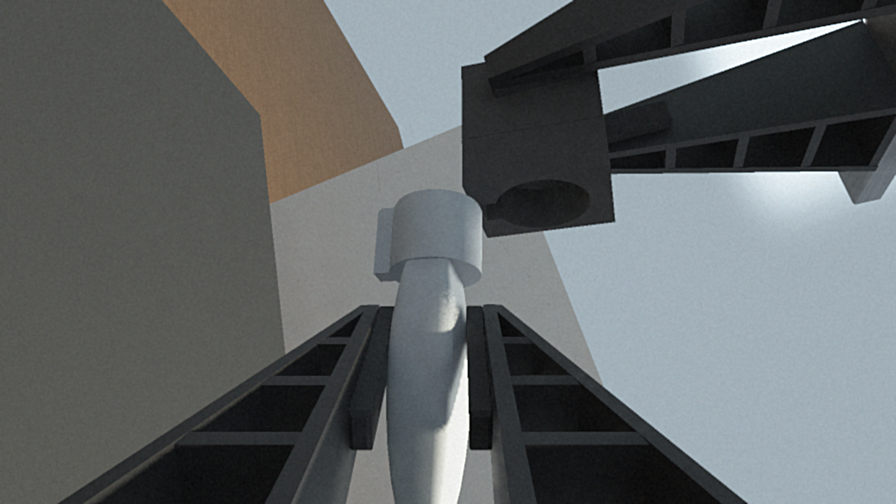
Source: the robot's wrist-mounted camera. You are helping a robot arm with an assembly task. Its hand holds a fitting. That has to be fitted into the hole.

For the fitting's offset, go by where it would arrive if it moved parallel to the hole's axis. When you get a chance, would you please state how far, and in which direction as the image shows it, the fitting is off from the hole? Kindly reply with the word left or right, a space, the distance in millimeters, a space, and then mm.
left 16 mm

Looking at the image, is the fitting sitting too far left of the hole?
Yes

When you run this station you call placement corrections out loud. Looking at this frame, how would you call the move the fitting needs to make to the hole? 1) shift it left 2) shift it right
2

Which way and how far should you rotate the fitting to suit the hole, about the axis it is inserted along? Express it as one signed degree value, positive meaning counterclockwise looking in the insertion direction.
+3.9°

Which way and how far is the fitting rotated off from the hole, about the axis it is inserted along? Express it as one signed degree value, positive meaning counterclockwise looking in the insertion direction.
-3.9°

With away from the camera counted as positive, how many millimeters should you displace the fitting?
6 mm

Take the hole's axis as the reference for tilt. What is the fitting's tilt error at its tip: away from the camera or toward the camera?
The tip is off by 2.6° toward the camera.

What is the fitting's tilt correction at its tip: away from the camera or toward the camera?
The tip needs 2.6° away from the camera.

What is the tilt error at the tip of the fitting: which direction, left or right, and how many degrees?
Right, 1.6°

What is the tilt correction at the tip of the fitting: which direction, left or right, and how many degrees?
Left, 1.6°

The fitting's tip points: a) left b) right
b
